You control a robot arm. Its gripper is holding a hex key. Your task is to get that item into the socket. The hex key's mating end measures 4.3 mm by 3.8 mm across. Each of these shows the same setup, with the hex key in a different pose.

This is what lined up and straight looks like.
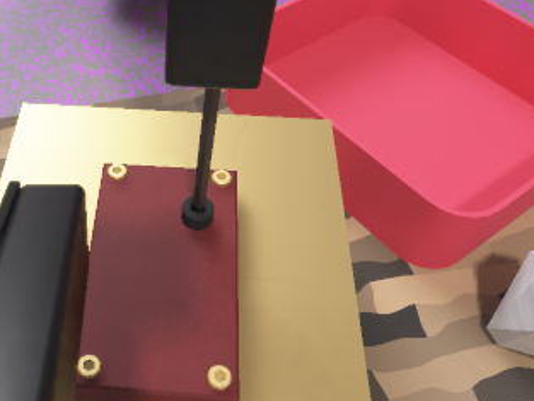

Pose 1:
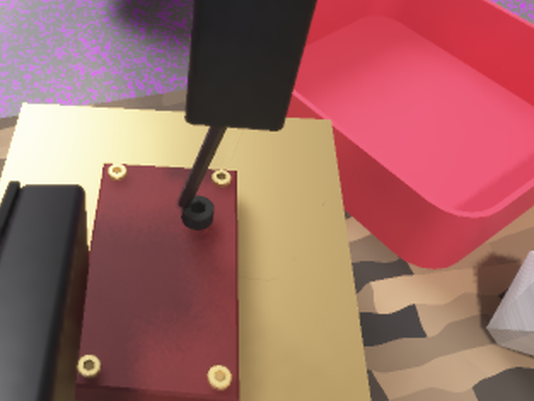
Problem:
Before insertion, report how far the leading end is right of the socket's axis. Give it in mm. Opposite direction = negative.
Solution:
-4.6

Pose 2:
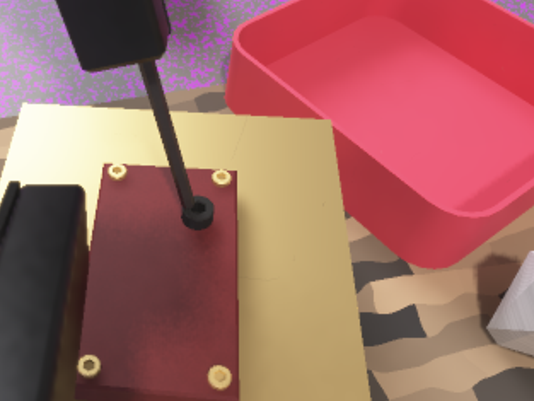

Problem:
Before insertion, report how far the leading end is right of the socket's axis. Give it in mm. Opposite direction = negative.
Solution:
-3.1

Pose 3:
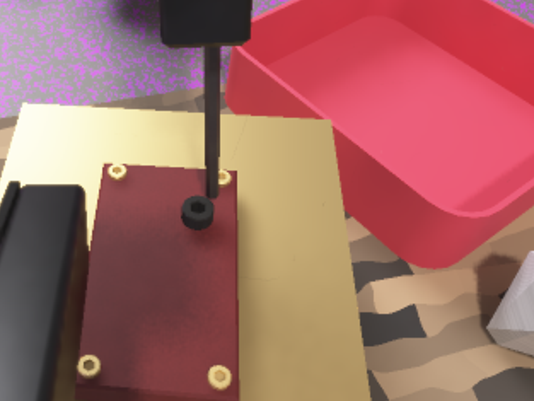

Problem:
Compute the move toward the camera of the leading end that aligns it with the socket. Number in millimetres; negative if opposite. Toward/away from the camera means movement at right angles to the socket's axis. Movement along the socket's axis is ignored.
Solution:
5.0

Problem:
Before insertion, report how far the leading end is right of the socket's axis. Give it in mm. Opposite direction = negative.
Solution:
3.9
